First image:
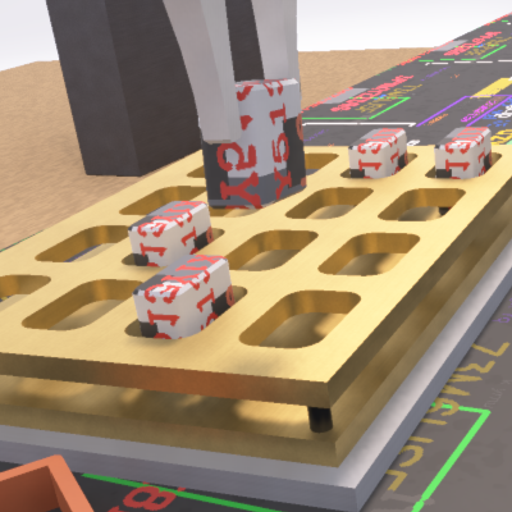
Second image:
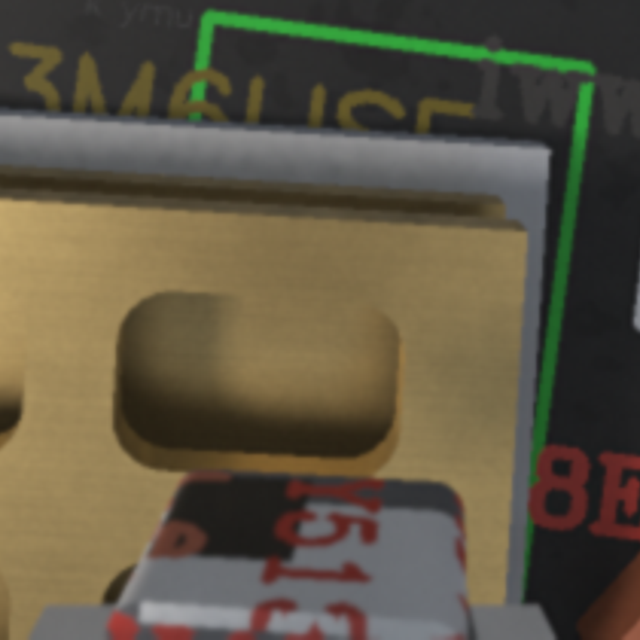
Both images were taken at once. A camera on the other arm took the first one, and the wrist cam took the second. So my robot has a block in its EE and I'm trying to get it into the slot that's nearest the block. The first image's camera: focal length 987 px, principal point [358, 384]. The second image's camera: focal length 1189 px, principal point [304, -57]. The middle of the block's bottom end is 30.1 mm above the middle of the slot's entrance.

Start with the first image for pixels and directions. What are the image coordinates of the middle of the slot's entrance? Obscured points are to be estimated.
[301, 317]
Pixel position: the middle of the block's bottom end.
[259, 199]
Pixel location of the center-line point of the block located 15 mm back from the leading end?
[253, 127]
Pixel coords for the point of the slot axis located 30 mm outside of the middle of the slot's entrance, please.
[283, 191]
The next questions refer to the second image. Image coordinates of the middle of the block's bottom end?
[319, 544]
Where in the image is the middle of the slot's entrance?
[258, 386]
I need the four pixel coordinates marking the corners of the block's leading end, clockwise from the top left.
[188, 473], [454, 487], [454, 618], [188, 600]
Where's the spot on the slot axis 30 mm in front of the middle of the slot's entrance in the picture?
[248, 511]
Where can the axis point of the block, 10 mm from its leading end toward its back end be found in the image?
[305, 606]
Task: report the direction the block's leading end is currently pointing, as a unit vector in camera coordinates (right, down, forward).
[0.12, 0.01, 0.99]
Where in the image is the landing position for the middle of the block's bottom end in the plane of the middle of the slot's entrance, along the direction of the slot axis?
[314, 412]
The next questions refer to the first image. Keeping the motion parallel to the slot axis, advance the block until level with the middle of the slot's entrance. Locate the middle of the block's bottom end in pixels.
[279, 328]
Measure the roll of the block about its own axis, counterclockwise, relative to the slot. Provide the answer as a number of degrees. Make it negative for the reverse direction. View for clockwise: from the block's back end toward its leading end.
4
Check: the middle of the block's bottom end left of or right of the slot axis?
Left
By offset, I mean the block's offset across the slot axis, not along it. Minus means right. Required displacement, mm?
-5.4 mm
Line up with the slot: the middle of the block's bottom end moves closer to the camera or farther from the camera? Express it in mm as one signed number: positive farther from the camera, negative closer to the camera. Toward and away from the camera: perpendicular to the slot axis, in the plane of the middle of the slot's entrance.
4.5
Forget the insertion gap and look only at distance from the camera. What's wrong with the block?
Too close to the camera.
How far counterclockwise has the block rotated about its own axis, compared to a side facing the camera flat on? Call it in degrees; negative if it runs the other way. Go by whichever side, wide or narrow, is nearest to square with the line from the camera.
-25
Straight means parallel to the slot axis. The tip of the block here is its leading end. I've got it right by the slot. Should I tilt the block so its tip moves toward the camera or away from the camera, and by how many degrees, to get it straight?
Tip away from the camera, 7°
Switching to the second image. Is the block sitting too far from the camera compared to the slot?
Yes
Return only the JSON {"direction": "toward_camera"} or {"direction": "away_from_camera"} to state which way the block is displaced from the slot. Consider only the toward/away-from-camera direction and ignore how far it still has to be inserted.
{"direction": "away_from_camera"}
